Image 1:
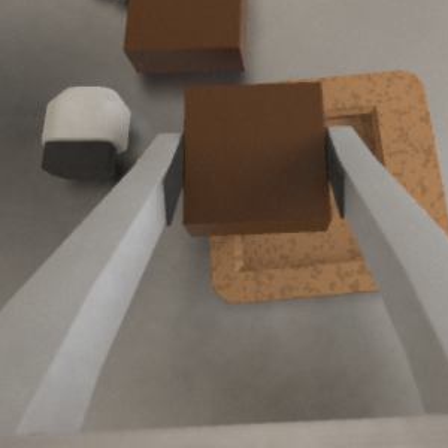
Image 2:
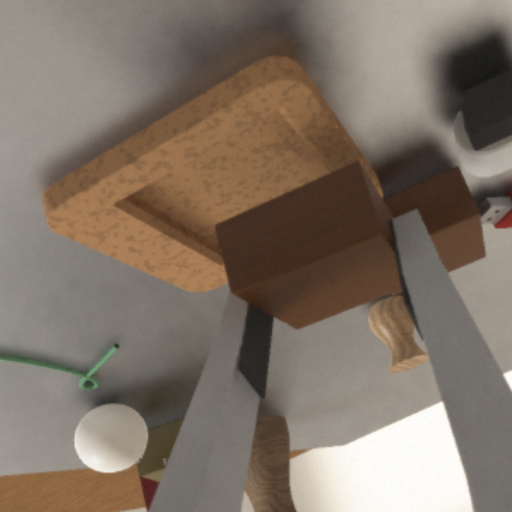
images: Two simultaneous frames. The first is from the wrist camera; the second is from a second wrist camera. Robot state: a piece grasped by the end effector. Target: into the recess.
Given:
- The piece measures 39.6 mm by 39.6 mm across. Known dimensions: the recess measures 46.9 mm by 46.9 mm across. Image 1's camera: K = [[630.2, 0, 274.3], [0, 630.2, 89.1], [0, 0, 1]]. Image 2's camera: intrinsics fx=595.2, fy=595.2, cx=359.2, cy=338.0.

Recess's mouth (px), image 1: (308, 184)
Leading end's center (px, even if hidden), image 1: (257, 169)
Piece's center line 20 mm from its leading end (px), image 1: (255, 149)
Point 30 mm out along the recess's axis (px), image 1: (308, 159)
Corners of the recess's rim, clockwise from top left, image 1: (233, 123), (370, 110), (392, 251), (241, 265)
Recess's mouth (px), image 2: (247, 200)
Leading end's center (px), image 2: (314, 223)
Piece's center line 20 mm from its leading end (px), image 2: (333, 288)
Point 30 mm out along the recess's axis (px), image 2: (276, 292)
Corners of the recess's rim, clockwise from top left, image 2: (124, 204), (279, 116), (348, 197), (223, 261)
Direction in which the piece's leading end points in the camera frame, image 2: [-0.28, -0.92, 0.29]
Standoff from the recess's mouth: 14.8 mm
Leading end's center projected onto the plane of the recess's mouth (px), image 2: (298, 179)
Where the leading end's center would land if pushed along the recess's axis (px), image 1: (260, 180)
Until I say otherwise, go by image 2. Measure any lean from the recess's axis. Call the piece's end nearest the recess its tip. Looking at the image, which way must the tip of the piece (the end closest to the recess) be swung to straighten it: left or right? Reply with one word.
left
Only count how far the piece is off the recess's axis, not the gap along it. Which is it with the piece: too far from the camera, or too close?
Too close to the camera, 2.1 mm.
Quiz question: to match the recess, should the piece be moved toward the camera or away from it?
Away from it
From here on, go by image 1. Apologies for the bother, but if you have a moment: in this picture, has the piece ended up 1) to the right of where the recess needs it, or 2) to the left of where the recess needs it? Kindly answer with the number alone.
2
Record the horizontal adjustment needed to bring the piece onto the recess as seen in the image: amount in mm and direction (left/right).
15.7 mm right
